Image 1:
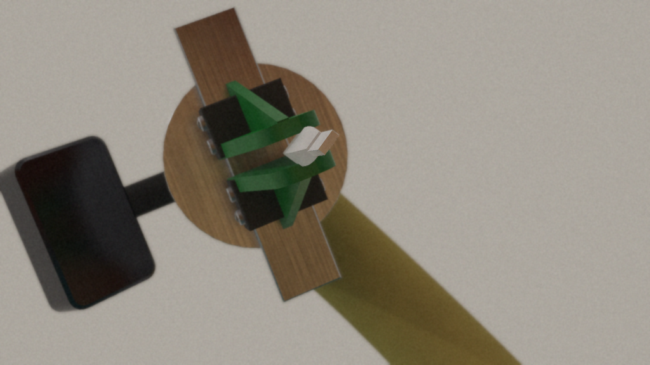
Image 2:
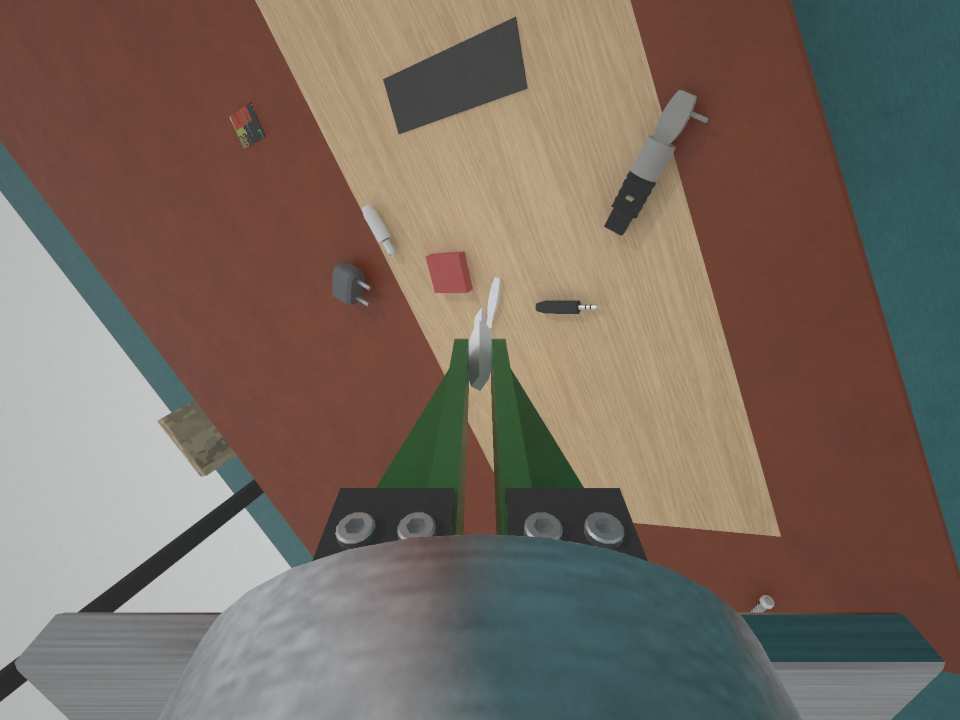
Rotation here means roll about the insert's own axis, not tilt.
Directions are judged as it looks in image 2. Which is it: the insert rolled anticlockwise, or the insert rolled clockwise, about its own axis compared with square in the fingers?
Clockwise
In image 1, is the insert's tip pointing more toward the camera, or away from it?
Toward
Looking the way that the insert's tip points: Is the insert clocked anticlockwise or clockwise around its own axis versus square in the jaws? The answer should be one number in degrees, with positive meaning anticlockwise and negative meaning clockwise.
-32
